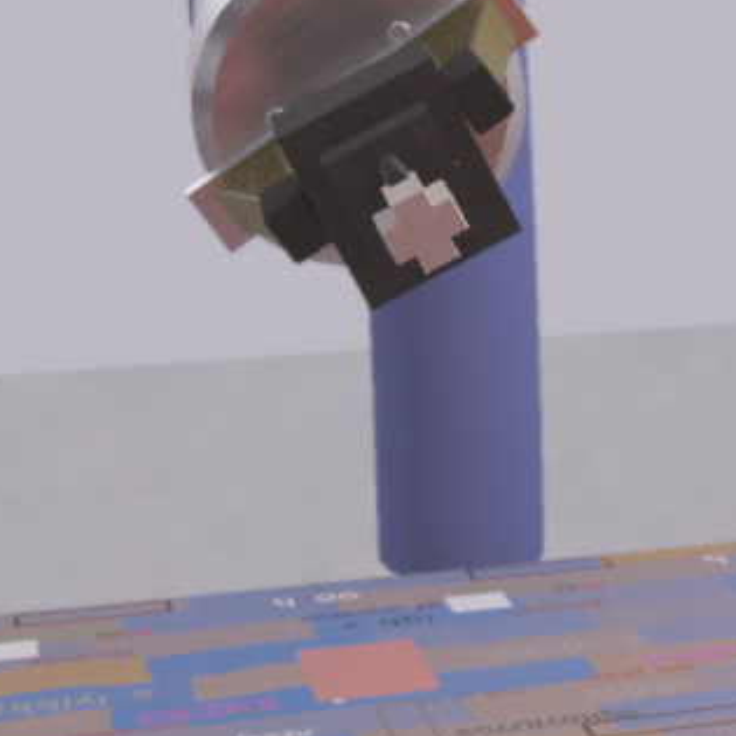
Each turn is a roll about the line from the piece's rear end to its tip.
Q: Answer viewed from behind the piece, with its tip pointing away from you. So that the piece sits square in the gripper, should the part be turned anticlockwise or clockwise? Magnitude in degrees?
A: clockwise, 8 degrees
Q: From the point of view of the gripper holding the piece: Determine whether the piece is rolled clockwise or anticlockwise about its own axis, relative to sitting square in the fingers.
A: anticlockwise
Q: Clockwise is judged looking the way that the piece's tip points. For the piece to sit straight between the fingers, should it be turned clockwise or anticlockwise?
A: clockwise
